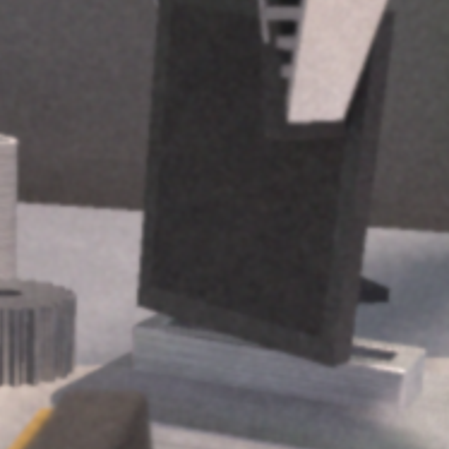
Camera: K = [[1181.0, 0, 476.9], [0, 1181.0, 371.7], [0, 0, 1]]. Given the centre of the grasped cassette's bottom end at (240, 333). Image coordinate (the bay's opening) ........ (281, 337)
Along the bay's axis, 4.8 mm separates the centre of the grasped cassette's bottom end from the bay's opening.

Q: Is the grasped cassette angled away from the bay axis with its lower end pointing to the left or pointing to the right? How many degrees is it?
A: left, 2.1 deg
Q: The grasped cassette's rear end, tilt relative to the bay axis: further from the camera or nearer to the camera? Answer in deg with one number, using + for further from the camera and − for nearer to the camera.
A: -1.9
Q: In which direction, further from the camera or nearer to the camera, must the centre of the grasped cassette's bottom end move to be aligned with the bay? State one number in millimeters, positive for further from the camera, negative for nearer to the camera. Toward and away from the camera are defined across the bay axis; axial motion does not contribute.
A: +16.6
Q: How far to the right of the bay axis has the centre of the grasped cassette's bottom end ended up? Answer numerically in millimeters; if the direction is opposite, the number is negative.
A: -8.2
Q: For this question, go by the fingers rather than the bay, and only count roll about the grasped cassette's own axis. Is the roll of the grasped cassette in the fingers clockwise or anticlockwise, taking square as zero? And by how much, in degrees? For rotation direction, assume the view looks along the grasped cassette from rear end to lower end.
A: anticlockwise, 30.1 deg
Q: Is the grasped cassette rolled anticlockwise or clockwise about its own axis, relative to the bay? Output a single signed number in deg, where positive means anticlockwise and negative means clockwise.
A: -15.4
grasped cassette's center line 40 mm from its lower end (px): (261, 125)
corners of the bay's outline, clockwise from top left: (162, 323), (180, 315), (400, 350), (389, 361)
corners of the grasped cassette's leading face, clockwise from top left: (136, 306), (156, 301), (350, 361), (332, 368)
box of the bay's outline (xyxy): [162, 315, 400, 361]
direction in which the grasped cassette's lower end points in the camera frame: [-0.16, 0.94, 0.30]
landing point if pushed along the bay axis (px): (238, 357)
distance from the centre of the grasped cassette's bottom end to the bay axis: 18.5 mm
